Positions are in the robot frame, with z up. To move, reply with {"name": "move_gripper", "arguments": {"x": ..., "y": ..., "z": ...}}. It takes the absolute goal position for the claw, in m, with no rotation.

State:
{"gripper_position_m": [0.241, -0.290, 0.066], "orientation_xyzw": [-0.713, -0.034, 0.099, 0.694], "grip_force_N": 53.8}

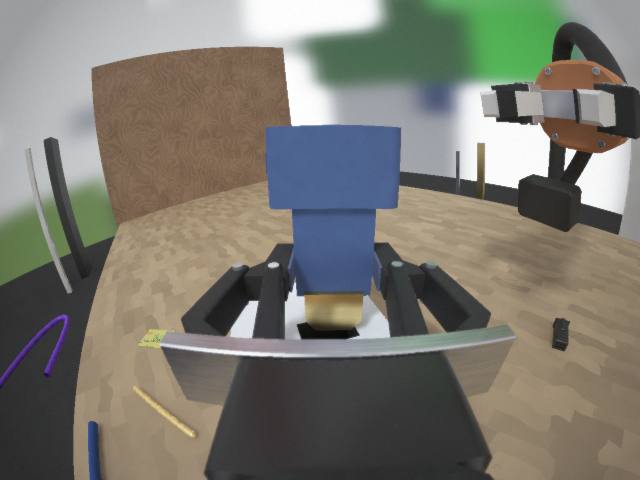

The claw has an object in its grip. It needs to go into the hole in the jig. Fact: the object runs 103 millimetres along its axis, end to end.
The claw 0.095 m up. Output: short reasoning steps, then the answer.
Now at [0.241, -0.290, 0.066]
Move by [0.000, 0.000, 0.095]
x: 0.241 + 0.000 = 0.241
y: -0.290 + 0.000 = -0.290
z: 0.066 + 0.095 = 0.161
So: {"name": "move_gripper", "arguments": {"x": 0.241, "y": -0.290, "z": 0.161}}

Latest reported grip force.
53.8 N

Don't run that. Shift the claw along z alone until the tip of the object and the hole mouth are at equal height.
{"name": "move_gripper", "arguments": {"x": 0.241, "y": -0.290, "z": 0.064}}
